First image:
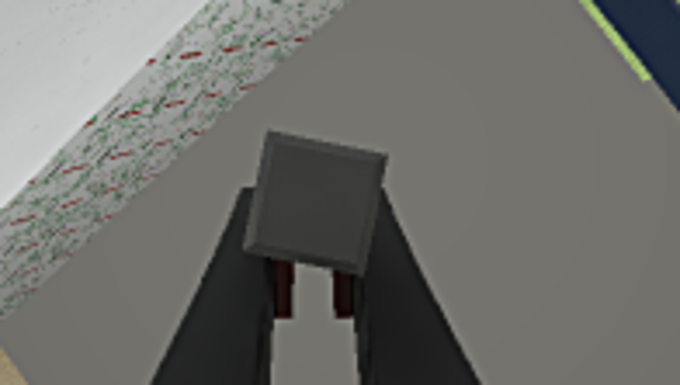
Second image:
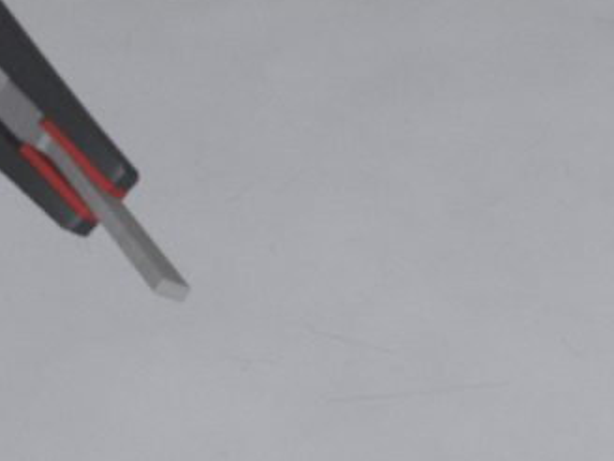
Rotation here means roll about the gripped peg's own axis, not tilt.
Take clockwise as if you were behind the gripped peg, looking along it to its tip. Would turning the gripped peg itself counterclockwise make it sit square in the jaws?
yes

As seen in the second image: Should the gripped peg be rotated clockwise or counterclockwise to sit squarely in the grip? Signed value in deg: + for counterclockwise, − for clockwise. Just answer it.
-12
